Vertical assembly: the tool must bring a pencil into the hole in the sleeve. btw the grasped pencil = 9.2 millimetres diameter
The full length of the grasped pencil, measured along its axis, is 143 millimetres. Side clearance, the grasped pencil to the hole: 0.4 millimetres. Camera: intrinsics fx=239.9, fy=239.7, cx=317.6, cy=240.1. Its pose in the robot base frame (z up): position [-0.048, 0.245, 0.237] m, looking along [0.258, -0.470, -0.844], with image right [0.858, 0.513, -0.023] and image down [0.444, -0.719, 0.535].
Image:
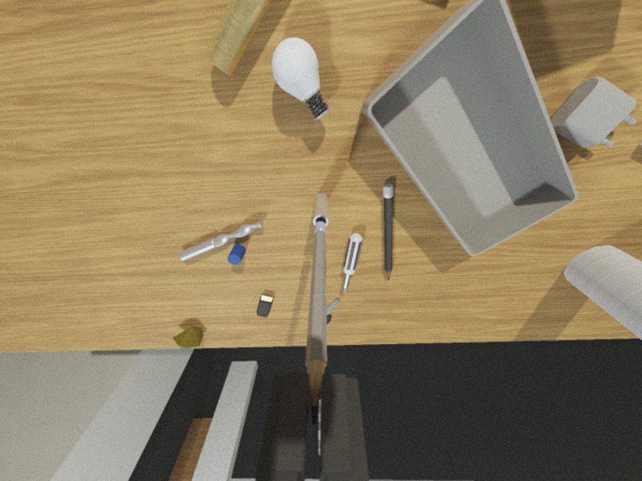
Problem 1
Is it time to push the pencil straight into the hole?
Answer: Yes. It's lined up and straight, so guide it straight in.
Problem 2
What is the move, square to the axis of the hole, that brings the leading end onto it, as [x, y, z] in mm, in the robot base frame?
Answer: [0.3, 0.0, 0.0]
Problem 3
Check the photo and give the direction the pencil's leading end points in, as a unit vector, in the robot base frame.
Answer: [0.00, 0.00, -1.00]
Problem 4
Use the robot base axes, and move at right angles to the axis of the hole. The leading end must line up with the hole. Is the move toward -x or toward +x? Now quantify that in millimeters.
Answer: 0.3 mm +x
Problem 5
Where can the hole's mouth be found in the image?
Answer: [320, 221]
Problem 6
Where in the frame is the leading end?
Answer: [320, 225]
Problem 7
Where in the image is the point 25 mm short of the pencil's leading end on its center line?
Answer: [319, 241]
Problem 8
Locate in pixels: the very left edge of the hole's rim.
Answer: [315, 221]
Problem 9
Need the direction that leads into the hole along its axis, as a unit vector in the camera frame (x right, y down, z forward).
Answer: [0.02, -0.54, 0.84]
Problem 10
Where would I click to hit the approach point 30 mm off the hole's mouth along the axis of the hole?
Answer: [320, 239]
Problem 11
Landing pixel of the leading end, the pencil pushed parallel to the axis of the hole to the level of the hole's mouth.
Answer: [320, 221]
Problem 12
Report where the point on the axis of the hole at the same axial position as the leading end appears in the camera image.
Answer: [320, 225]
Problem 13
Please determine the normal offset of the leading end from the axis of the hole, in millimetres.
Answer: 0.3
